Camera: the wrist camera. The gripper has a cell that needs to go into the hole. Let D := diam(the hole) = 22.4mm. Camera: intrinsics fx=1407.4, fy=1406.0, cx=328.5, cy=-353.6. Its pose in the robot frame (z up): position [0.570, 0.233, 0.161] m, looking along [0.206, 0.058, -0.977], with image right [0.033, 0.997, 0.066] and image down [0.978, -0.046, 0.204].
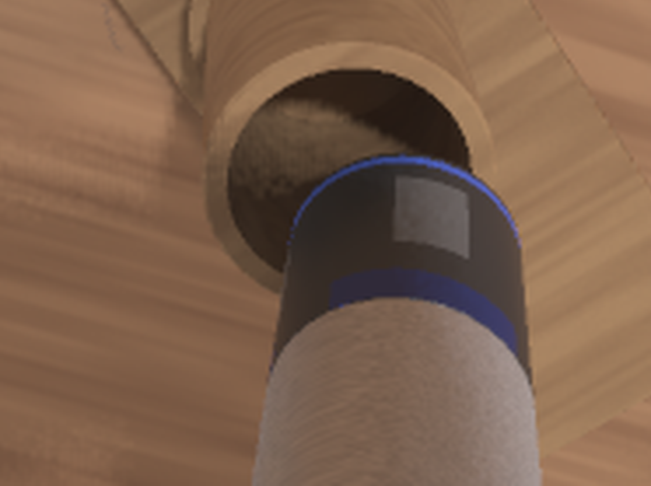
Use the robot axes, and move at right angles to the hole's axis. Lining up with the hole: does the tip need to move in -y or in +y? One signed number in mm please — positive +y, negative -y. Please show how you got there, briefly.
Move right ≈ -3.9 mm, along [-0.12, 0.99, 0.00]
Move away from the camera ≈ -7.0 mm, along [0.99, 0.12, 0.00]
y: -3.9 × 0.99 + -7.0 × 0.12 = -4.7 mm
Answer: -4.7

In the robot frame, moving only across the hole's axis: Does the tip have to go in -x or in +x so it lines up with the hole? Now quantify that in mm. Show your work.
Move right ≈ -3.9 mm, along [-0.12, 0.99, 0.00]
Move away from the camera ≈ -7.0 mm, along [0.99, 0.12, 0.00]
x: -3.9 × -0.12 + -7.0 × 0.99 = -6.5 mm
Answer: -x, 6.5 mm

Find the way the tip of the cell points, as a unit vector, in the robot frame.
[-0.04, 0.14, -0.99]

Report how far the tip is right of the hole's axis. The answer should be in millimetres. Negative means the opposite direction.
3.9

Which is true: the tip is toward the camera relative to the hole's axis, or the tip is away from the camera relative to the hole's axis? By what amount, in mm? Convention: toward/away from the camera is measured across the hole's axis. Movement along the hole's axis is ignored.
Away, 7.0 mm

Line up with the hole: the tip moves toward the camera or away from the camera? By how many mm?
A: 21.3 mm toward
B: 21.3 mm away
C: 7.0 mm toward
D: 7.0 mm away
C

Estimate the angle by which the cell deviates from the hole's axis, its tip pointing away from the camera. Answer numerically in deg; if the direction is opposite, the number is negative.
-1

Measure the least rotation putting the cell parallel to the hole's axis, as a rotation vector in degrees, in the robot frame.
[-8, -2, 0]

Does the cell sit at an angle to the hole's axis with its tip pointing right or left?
Right
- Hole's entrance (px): [349, 180]
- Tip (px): [405, 251]
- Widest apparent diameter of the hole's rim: 246 px
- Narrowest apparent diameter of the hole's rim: 219 px
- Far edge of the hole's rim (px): [368, 287]
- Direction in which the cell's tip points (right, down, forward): [0.08, -0.25, 0.97]
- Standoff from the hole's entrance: 1.6 mm
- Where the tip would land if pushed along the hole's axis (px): [403, 240]
